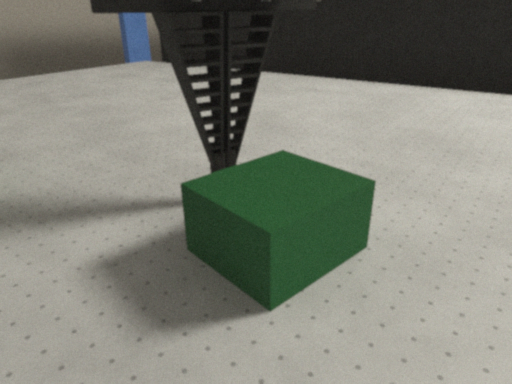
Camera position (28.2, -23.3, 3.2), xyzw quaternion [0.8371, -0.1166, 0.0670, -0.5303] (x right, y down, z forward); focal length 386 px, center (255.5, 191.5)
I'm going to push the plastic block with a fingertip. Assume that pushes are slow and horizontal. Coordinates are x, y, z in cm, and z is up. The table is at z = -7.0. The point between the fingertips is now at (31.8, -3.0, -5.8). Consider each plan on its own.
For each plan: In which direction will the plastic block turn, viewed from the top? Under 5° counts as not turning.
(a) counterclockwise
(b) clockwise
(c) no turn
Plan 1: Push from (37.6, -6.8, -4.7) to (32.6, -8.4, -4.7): a
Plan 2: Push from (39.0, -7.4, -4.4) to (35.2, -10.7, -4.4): b
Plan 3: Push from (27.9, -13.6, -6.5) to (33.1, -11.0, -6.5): a
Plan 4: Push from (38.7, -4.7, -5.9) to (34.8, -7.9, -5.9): c
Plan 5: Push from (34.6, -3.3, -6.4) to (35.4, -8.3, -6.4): b
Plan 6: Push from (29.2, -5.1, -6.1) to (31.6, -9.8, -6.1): a
